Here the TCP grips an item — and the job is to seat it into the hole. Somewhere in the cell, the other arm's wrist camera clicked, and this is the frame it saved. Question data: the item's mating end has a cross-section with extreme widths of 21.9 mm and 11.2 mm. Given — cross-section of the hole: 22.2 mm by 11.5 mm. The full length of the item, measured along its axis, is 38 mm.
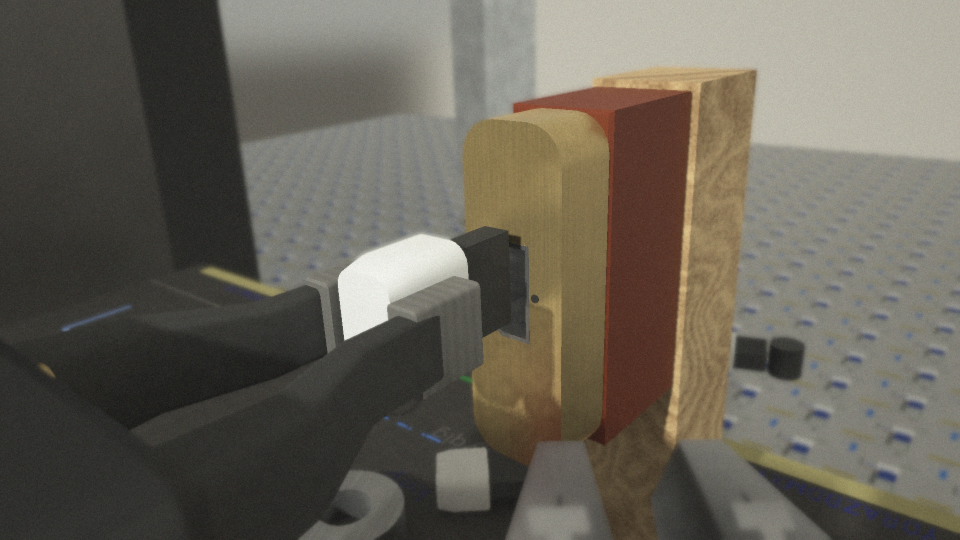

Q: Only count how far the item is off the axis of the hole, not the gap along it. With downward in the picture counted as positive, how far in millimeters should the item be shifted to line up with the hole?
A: +5.3 mm

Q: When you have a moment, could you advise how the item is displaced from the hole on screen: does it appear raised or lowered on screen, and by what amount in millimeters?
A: Raised, 5.3 mm

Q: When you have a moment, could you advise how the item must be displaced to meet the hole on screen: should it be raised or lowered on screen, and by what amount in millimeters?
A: Lowered, 5.3 mm

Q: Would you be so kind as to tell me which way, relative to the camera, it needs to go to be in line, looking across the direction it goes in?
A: Away from the camera
